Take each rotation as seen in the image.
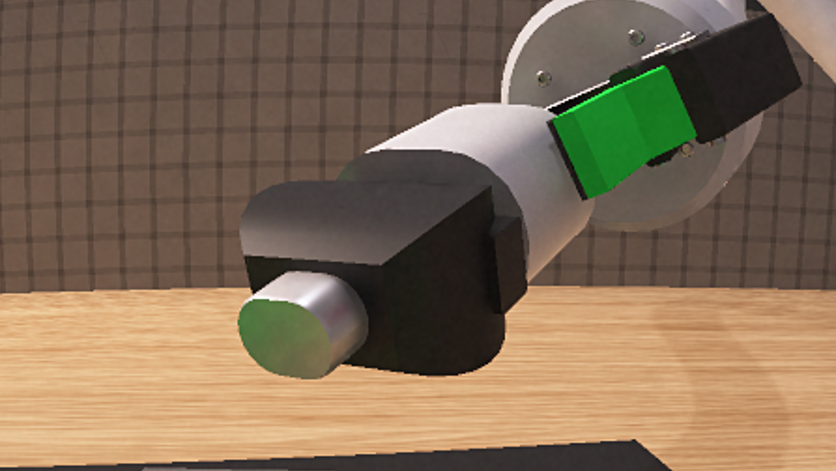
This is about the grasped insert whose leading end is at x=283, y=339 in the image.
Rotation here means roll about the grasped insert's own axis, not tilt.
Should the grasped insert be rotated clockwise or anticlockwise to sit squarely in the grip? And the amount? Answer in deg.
Anticlockwise, 23.0 degrees
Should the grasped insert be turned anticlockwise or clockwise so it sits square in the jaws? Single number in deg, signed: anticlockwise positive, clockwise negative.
23.0
